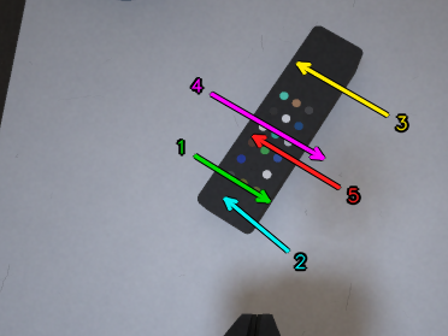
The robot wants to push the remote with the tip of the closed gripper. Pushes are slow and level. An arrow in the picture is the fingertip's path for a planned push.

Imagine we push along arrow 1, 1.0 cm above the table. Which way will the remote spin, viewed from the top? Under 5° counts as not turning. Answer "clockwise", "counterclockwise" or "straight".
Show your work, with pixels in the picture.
The push goes from (195, 156) to (268, 200).
In the picture, it goes mostly right.
The center of mass is at (283, 128).
The push's line passes below the center of mass.
Pushing right, below the center of mass, turns it counterclockwise.
Answer: counterclockwise
